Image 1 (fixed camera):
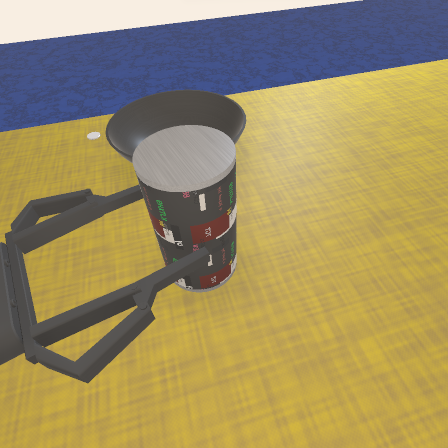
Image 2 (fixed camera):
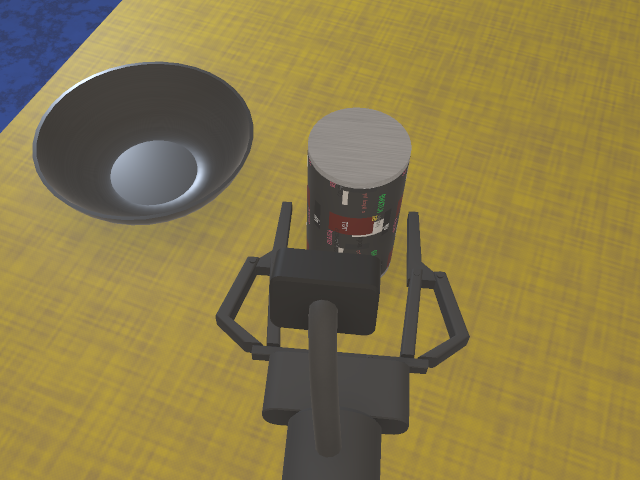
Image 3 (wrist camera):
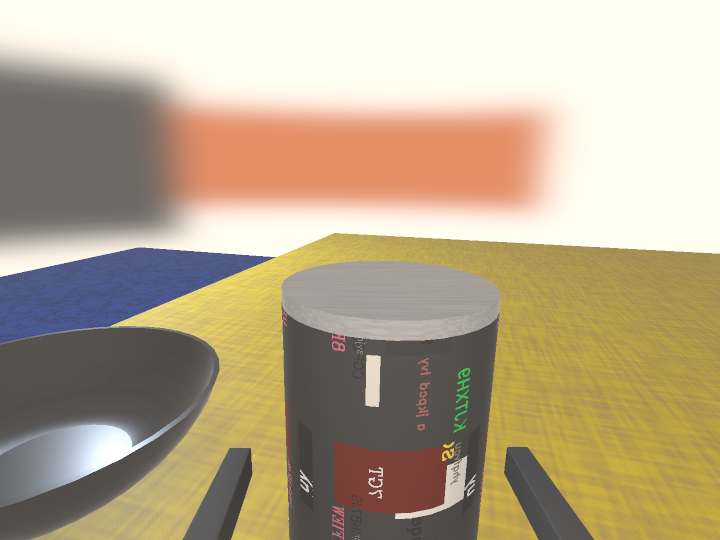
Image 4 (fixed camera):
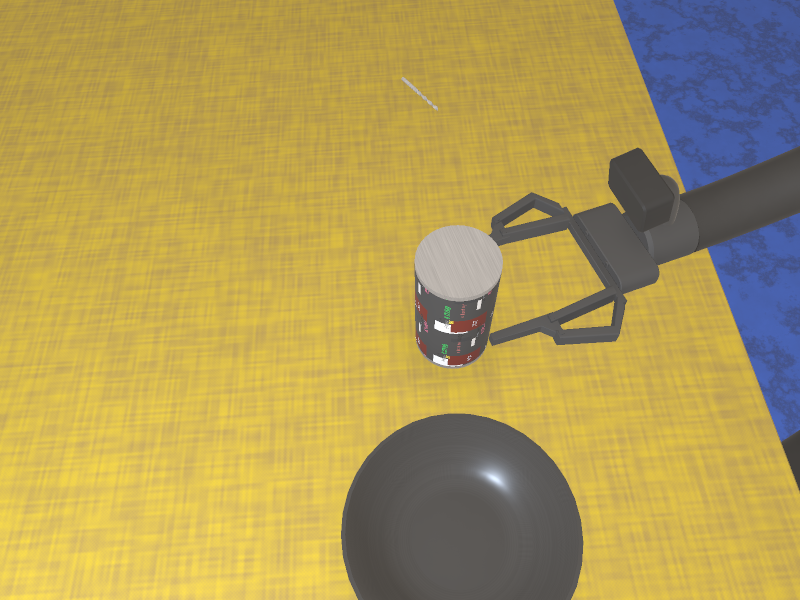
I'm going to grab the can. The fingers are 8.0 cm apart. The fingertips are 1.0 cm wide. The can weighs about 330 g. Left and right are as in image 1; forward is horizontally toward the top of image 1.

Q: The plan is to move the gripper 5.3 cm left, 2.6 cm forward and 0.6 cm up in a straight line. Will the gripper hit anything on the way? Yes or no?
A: Yes
